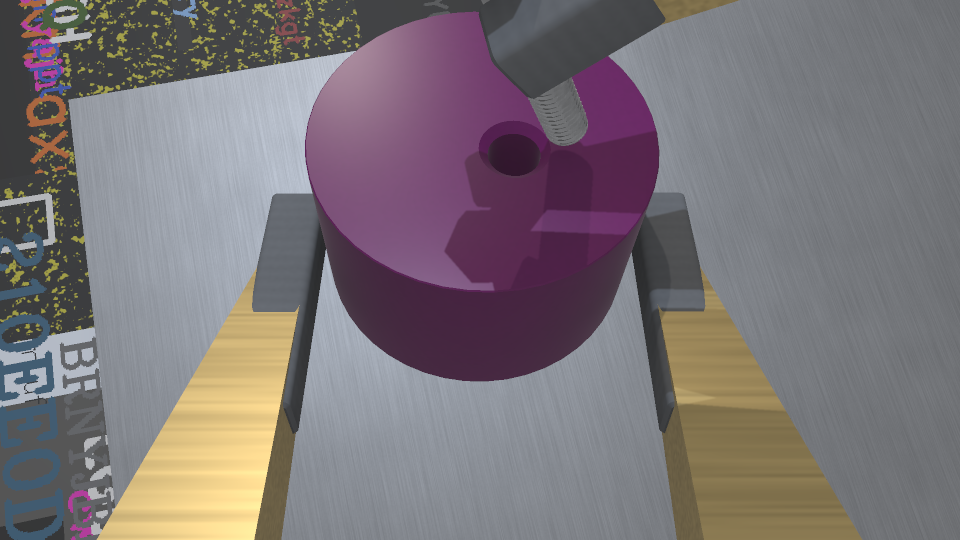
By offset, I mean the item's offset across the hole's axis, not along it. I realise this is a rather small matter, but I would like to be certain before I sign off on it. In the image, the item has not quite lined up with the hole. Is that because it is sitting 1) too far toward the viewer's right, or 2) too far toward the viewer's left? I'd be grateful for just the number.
1

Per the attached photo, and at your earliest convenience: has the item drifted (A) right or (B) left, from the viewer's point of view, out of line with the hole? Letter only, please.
A

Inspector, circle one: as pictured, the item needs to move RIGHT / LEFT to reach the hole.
Left

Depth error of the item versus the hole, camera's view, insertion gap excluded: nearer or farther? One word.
farther

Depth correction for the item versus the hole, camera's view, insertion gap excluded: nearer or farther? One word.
nearer

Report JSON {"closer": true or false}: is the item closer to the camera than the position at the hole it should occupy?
{"closer": false}

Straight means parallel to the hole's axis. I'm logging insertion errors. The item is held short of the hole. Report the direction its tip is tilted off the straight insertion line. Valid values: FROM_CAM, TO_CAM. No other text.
FROM_CAM

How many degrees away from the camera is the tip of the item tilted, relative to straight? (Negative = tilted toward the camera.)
10°

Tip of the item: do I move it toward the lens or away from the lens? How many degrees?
Toward the lens, 10°

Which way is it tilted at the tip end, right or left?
right
